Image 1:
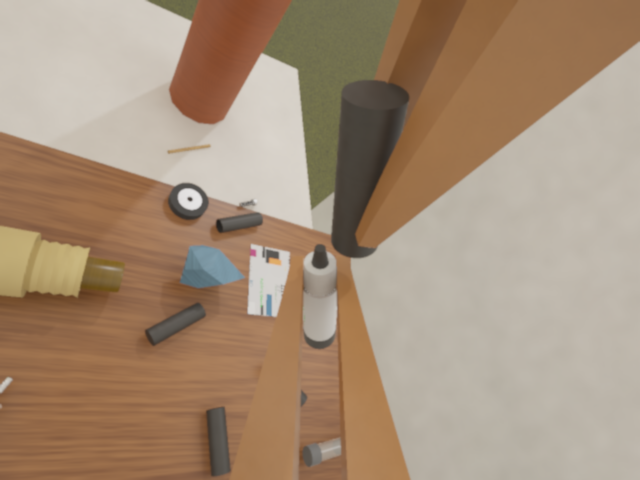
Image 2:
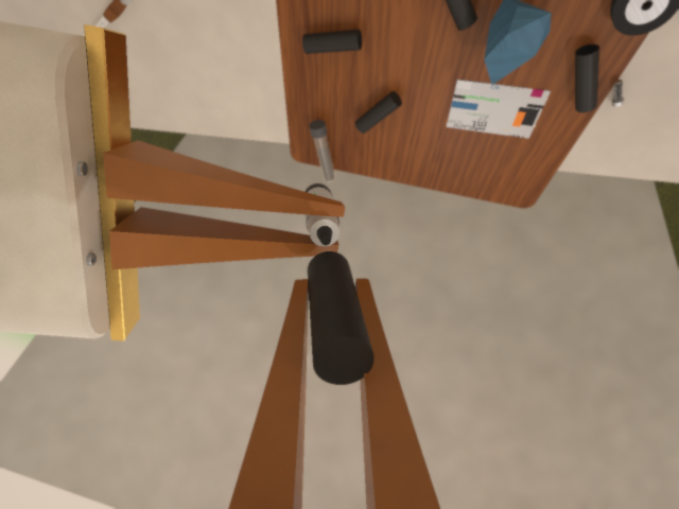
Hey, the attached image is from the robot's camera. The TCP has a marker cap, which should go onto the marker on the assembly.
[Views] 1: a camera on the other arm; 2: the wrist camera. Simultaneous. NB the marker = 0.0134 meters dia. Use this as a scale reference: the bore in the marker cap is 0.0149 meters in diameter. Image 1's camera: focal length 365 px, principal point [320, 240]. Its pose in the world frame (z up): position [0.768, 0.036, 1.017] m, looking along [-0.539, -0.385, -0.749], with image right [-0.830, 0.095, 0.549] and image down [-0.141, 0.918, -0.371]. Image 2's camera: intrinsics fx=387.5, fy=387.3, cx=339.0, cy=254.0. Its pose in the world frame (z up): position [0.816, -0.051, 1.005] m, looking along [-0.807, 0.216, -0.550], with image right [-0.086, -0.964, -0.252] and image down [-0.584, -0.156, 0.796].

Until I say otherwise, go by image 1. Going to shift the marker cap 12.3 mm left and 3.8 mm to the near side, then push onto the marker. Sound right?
Yes. It's already straight, so go ahead.
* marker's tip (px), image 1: [320, 247]
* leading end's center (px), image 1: [354, 241]
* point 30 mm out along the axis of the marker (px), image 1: [320, 180]
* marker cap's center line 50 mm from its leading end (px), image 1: [372, 111]
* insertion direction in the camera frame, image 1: [-0.01, 0.69, 0.72]
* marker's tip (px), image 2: [325, 240]
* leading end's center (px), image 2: [328, 270]
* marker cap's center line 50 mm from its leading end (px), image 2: [341, 350]
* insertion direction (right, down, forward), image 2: [-0.10, -0.41, 0.91]
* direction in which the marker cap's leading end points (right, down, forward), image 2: [-0.10, -0.43, 0.89]
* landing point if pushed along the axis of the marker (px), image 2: [328, 269]
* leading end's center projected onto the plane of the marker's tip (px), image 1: [354, 242]
